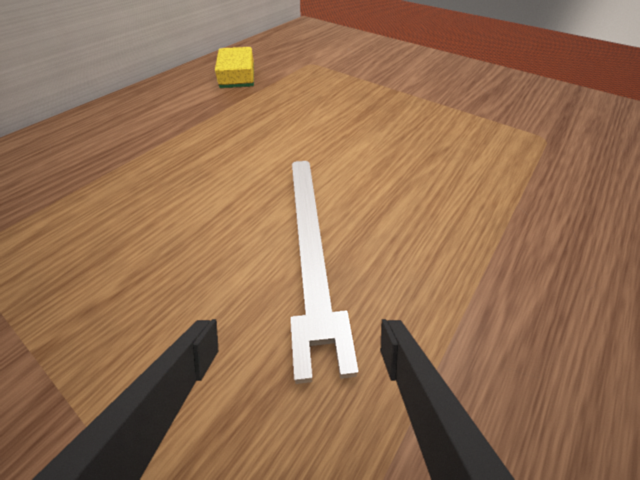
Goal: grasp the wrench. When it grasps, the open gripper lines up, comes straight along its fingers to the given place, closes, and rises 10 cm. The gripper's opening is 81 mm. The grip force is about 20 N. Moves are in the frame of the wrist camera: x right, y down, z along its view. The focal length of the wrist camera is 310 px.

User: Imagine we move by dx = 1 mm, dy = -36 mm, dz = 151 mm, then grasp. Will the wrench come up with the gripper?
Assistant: Yes.
